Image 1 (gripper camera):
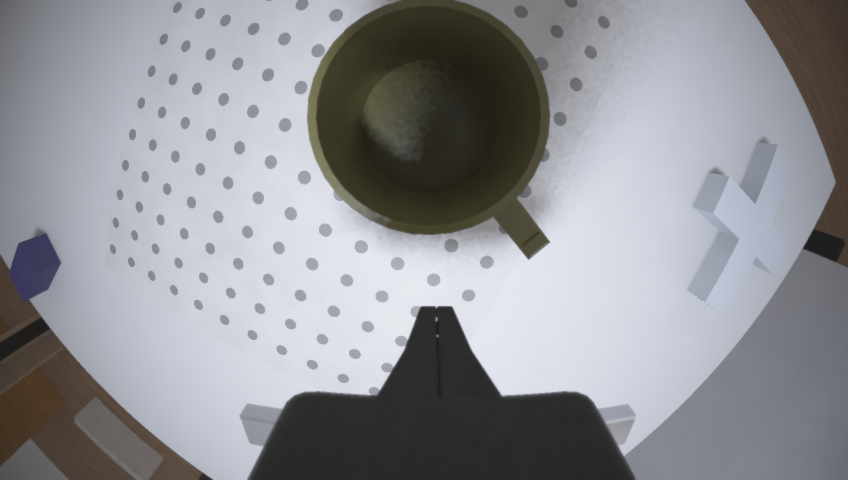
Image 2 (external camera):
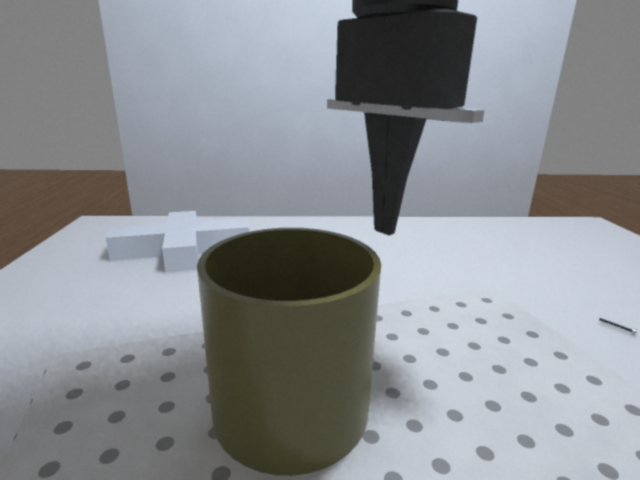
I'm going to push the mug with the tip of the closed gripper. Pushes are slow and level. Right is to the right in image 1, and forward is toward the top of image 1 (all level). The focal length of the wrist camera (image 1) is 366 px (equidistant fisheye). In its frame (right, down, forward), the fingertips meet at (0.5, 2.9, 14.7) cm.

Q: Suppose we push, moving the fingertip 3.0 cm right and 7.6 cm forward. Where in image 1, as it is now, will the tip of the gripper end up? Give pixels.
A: (518, 118)

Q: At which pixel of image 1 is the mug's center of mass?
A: (436, 131)

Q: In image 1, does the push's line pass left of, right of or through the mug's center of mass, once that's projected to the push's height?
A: Right of it

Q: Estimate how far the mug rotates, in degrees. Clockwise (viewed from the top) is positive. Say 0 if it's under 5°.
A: -35
